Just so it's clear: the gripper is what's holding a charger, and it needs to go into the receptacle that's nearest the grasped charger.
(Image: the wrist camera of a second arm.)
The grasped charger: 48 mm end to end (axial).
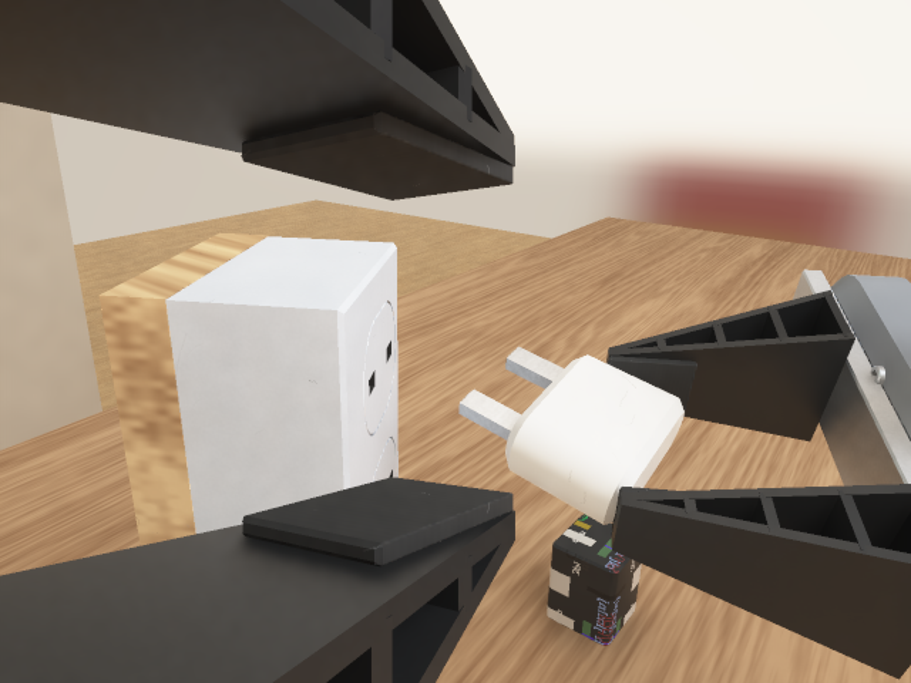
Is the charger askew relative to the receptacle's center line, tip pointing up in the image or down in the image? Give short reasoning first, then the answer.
Tip at [488, 378]
30 mm back along its center line: [587, 429]
If it were straight, that would be at [601, 385]
The difference has a component of 43.7 px down in the image
At about 3.88 px/mm, that's 43.7 / 3.88 = 11.3 mm
Its tail end leans asin(11.3 / 30) = 22° that way, so its tip points up in the image
So: Up
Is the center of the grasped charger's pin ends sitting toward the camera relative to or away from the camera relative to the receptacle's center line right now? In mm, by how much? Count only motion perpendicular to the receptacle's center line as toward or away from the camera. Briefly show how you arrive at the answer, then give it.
Tip at [488, 378], receptacle at [380, 366]
Gap along the axis ≈ 29.5 mm
Pushed straight in, it lands at [380, 370]
Its miss has a component of 0.3 px away from the camera
Scale that way ≈ 0.72 px/mm
Offset = 0.3 / 0.72 = 0.4 mm
So: Away, 0.4 mm
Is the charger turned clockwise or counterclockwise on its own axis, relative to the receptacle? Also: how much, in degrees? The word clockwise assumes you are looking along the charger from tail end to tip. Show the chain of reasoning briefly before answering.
Across its tip, its midline runs from [458, 407] to [516, 351]
Matched to the receptacle, that would run from [460, 394] to [514, 363]
So it's rolled about 18° counterclockwise
So: Counterclockwise, 18°
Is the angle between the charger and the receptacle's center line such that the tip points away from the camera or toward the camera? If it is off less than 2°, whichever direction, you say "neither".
Away
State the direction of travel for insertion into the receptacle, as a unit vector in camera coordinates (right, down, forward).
[-0.99, -0.06, 0.09]
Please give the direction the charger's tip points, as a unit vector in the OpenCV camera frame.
[-0.81, -0.41, 0.42]
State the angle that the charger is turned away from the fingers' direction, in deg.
30°
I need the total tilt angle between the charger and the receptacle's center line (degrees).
30°
